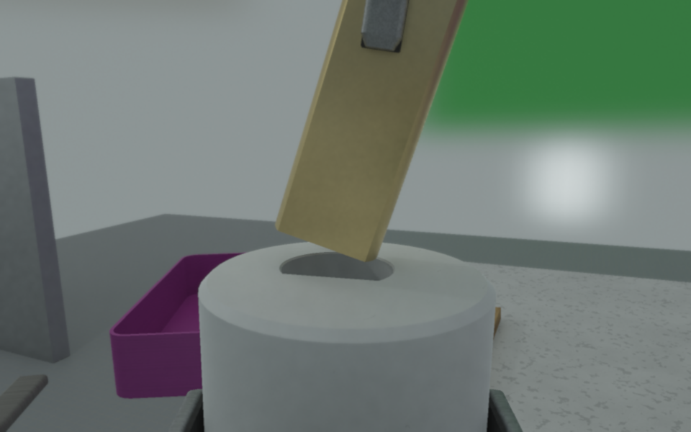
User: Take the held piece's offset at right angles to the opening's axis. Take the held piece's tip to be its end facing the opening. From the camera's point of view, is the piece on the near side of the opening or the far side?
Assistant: The far side.
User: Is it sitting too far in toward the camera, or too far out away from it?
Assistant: Too far out away from it
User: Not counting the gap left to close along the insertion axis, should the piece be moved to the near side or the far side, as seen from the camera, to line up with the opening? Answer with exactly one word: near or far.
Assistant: near
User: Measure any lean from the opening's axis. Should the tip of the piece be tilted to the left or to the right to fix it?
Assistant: The tip should be tilted to the right.
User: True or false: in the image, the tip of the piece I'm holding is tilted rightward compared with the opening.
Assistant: False
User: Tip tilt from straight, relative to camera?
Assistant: 4° away from the camera.
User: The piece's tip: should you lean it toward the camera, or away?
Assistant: toward
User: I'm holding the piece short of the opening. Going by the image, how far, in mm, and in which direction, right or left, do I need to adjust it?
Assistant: 2.2 mm, right
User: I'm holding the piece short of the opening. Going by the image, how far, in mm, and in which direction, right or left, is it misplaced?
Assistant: 2.2 mm, left
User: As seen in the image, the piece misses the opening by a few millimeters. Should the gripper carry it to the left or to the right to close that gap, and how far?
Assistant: To the right, 2.2 mm
